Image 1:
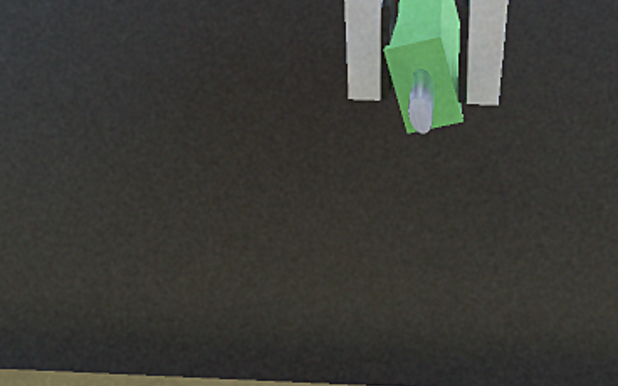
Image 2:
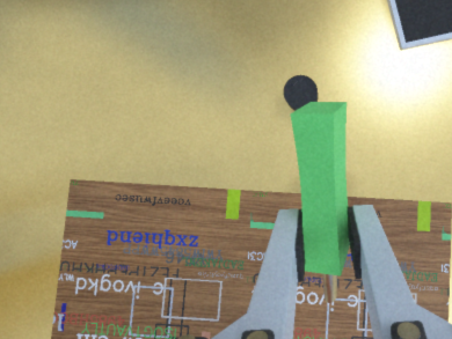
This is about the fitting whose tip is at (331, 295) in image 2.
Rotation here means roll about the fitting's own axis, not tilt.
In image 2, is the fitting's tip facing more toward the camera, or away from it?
Away

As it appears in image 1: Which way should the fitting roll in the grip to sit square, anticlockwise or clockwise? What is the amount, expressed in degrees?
Clockwise, 16 degrees
